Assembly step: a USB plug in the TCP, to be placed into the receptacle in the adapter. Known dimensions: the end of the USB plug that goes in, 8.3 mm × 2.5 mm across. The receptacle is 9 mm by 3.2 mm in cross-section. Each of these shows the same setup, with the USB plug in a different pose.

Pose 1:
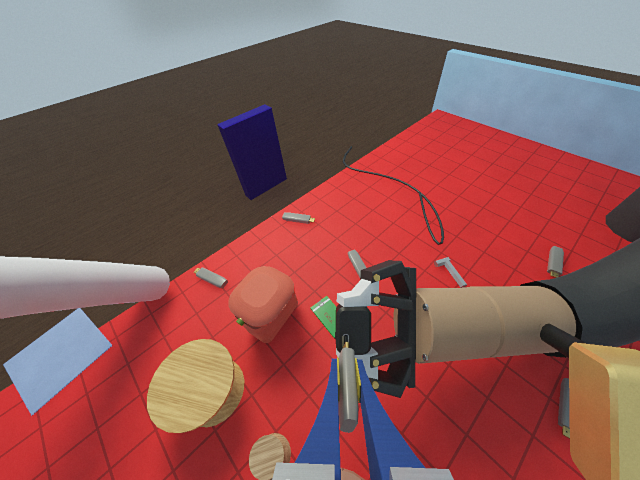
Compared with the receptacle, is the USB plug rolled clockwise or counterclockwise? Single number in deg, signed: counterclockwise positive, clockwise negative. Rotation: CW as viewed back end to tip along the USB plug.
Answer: -15
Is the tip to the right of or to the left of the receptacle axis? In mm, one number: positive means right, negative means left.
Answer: -0.7
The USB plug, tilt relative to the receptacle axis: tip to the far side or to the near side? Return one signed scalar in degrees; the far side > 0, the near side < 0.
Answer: -28
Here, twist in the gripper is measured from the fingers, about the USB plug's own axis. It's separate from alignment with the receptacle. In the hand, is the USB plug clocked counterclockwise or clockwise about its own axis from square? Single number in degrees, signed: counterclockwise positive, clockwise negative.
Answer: -15
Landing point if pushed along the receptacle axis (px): [345, 343]

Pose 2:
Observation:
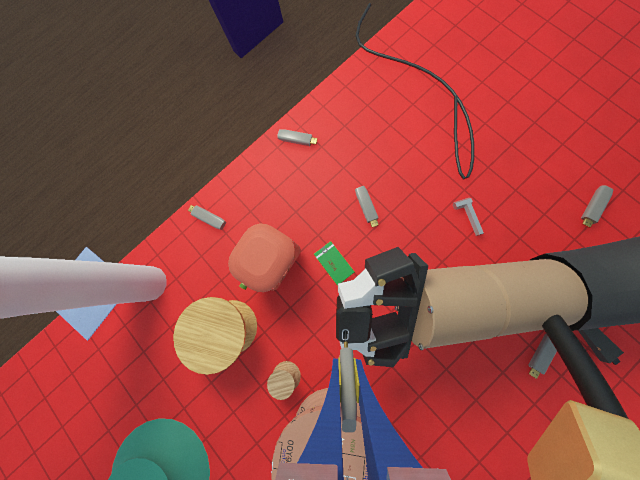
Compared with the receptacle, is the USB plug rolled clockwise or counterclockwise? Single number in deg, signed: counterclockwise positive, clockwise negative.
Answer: 0
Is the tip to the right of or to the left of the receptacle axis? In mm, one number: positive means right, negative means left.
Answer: 0.0
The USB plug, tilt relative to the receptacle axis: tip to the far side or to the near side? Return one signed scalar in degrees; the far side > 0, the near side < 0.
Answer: 0
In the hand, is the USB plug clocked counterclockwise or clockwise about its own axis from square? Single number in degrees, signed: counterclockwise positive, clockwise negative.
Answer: 0
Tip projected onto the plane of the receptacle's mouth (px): [345, 334]

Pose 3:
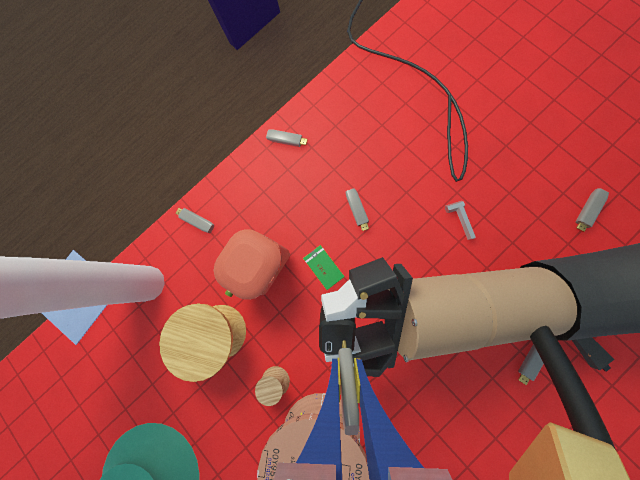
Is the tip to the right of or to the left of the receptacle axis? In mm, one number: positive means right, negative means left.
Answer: 10.3
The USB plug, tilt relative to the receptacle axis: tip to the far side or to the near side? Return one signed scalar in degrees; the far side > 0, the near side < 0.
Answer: -5
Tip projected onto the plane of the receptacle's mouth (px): [343, 340]

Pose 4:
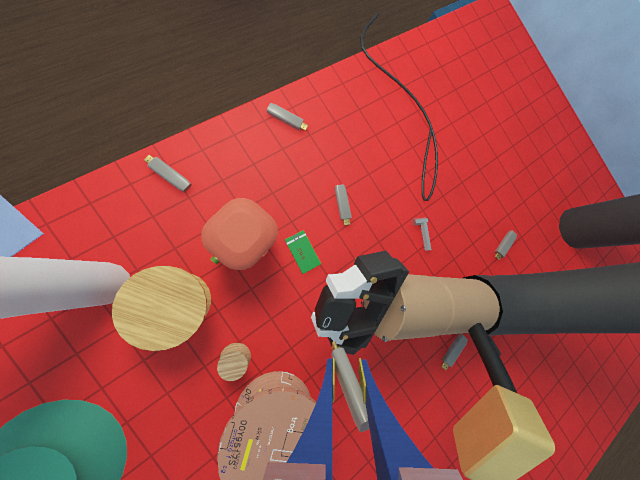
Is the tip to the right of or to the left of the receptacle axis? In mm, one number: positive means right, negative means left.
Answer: 1.7
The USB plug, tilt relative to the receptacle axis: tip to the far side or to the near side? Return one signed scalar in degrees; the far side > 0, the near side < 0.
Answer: -5
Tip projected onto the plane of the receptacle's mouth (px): [328, 318]

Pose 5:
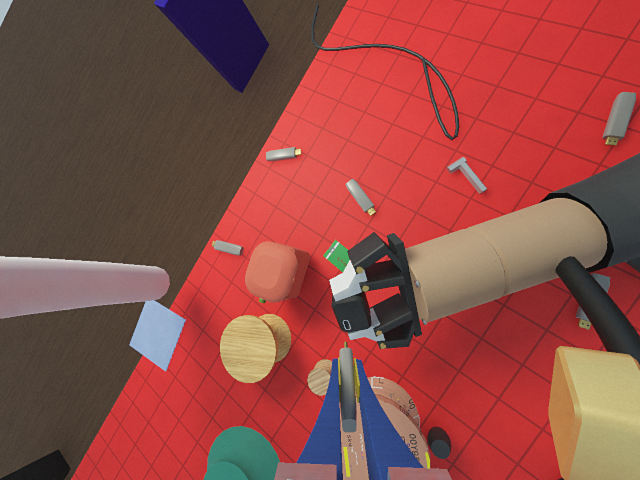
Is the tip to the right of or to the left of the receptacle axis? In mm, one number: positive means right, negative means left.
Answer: -0.4
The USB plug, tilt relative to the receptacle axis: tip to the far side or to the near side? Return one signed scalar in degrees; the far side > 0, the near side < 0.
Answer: 1
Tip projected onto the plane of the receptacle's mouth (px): [346, 322]

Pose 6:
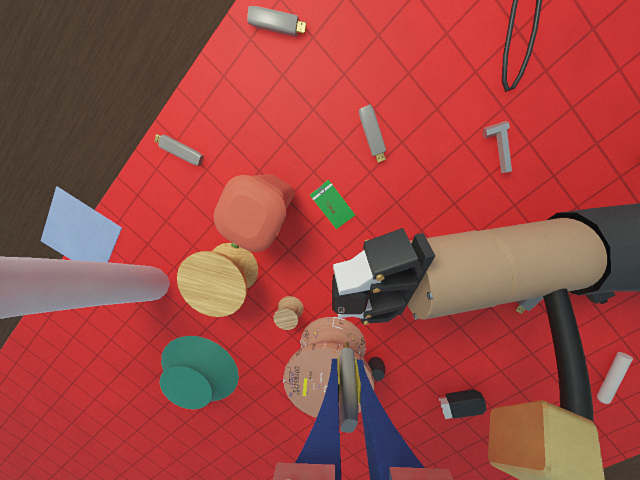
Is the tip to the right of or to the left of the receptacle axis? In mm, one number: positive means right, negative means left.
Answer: 3.0
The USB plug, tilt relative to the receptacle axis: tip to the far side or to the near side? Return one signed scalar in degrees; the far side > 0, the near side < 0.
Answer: 26
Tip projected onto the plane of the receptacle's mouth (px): [345, 312]

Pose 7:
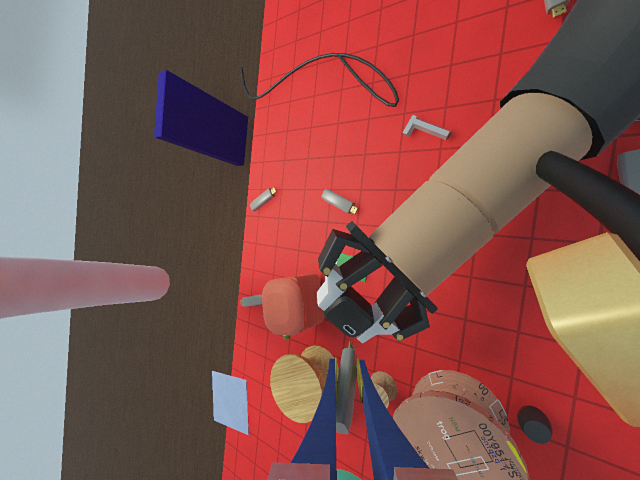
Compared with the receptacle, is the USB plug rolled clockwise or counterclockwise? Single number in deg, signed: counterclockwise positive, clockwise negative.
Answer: -28
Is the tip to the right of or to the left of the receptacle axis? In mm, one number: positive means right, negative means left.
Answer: 1.6
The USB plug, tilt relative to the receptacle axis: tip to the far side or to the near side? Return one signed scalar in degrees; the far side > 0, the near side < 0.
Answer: -7
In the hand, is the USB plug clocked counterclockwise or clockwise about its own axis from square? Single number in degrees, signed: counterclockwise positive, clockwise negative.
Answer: 19
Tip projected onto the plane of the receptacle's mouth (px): [351, 331]

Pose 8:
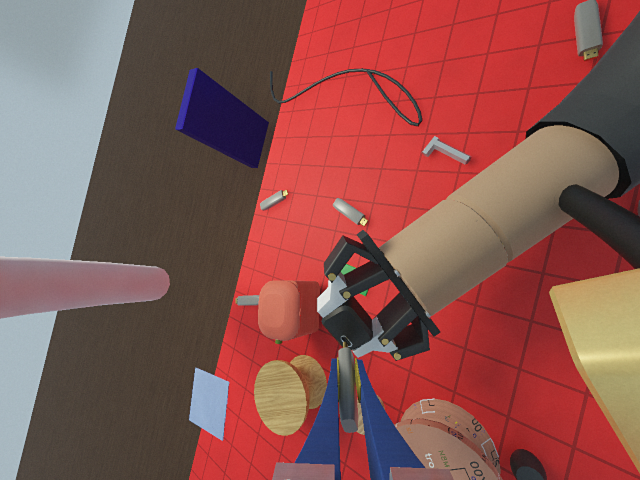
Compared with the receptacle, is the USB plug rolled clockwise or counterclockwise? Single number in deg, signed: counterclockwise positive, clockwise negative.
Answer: -23
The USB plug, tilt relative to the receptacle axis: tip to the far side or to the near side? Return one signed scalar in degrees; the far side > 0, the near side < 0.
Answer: -6
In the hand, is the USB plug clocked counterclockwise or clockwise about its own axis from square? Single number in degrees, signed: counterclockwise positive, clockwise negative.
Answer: 16
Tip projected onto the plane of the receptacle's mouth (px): [346, 342]
